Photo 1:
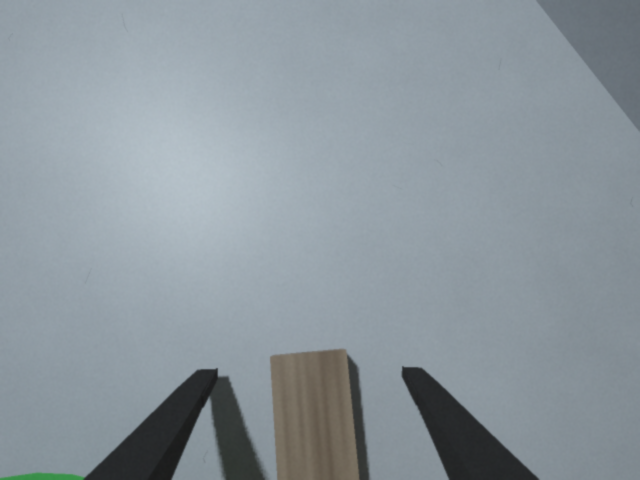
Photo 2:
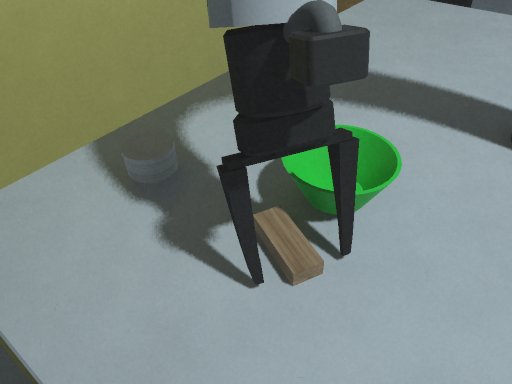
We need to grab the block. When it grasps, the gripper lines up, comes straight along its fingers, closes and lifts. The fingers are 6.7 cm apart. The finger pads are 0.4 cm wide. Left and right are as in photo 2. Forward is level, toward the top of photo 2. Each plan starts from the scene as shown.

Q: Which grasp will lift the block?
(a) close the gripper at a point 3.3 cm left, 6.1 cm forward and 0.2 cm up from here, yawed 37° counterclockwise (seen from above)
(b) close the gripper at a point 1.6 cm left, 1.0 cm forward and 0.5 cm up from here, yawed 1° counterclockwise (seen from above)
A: (b)
